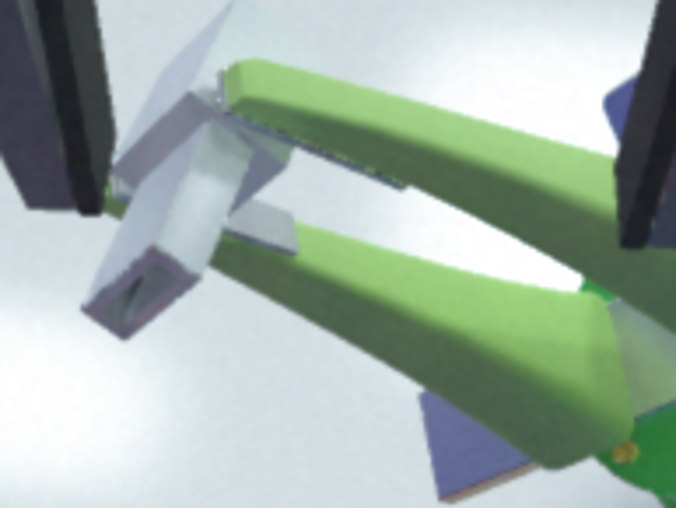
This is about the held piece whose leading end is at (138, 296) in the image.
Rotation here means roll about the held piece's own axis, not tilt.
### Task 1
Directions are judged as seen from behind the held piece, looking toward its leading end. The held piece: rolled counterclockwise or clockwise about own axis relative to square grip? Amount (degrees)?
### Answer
Clockwise, 6°

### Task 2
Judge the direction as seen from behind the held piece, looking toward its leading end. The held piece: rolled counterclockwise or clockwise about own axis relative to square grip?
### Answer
Clockwise
